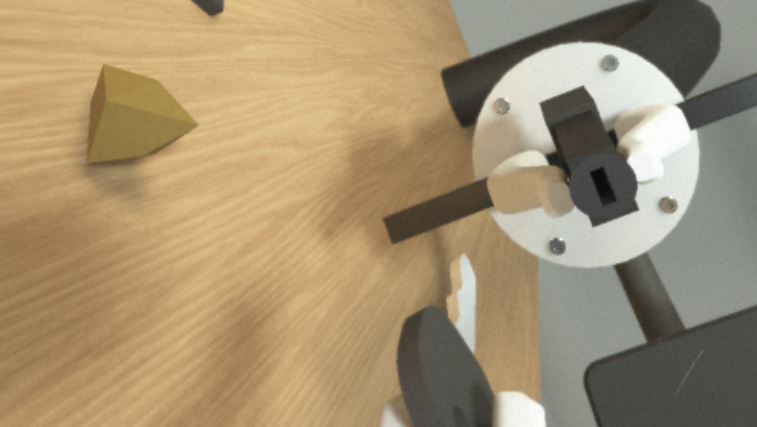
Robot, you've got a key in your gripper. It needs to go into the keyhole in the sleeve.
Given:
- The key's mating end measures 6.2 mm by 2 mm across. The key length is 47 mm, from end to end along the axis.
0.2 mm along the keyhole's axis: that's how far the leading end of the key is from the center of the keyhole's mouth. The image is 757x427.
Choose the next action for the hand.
Roll the key 9° clockwise, as seen from its tail end. Shift the key 26.8 mm right and 10.8 mm towards the camera. Then push it straight in.
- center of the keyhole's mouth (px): [603, 186]
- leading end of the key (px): [462, 260]
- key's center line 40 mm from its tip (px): [452, 410]
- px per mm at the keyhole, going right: 5.7
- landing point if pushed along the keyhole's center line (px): [462, 259]
